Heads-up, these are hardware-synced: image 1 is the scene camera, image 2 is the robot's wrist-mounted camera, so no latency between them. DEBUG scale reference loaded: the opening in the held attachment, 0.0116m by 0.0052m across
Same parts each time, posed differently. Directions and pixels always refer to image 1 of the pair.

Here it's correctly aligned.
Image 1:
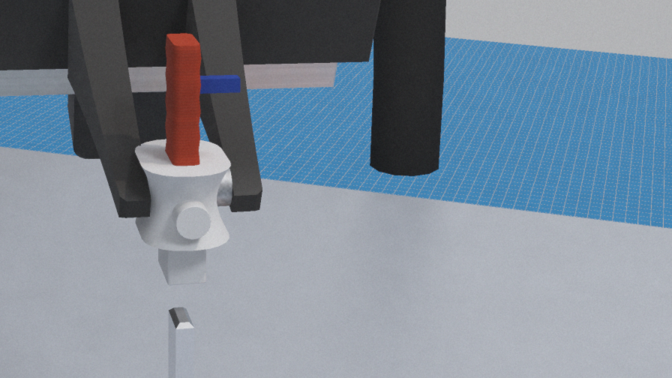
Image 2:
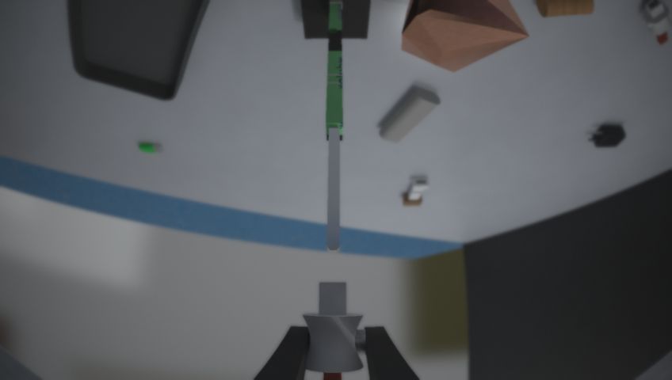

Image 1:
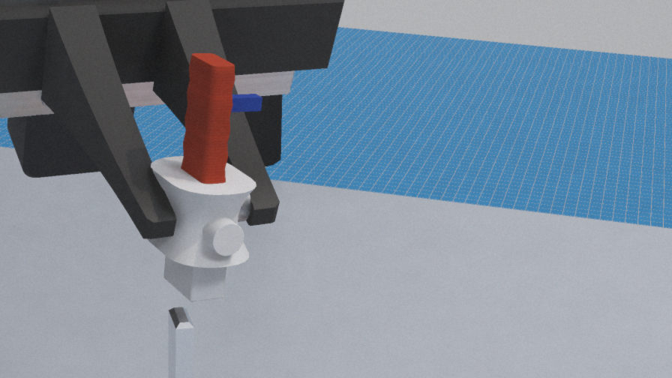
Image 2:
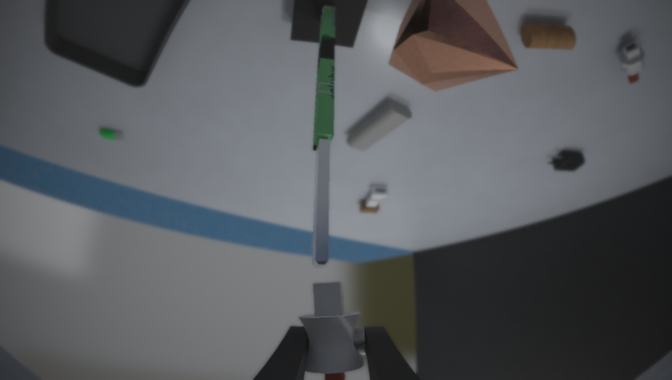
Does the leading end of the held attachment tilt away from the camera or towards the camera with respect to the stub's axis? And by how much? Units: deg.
towards, 1°

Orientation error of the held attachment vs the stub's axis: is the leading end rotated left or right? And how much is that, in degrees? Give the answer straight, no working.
left, 4°
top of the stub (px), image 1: [181, 314]
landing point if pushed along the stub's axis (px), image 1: [193, 311]
